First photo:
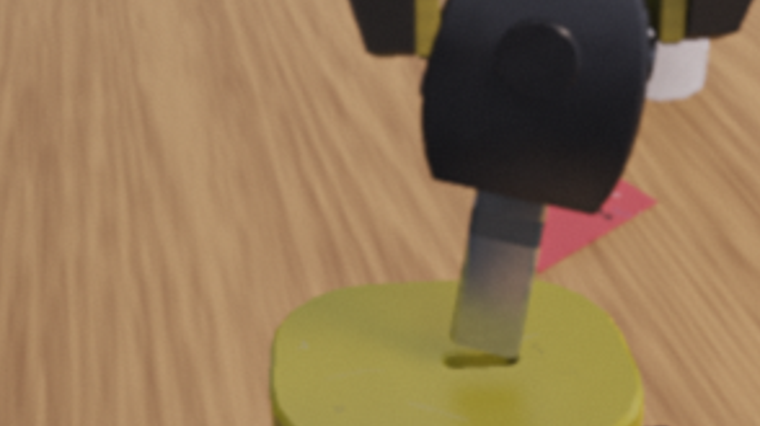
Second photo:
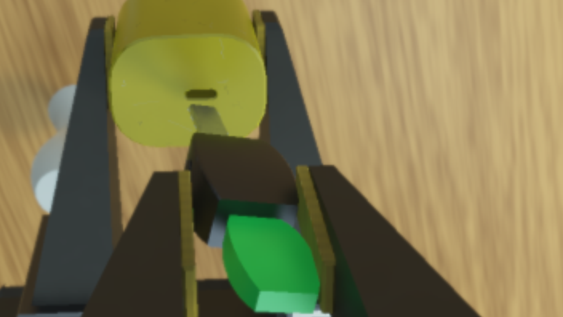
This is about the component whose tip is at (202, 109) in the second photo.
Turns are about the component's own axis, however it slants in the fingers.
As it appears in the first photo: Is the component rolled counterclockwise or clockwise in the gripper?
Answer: Clockwise

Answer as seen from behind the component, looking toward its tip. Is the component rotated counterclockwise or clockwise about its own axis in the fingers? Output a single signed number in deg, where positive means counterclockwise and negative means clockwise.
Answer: -15

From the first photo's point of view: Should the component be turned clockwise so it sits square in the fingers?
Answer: No

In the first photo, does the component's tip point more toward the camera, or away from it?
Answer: Away
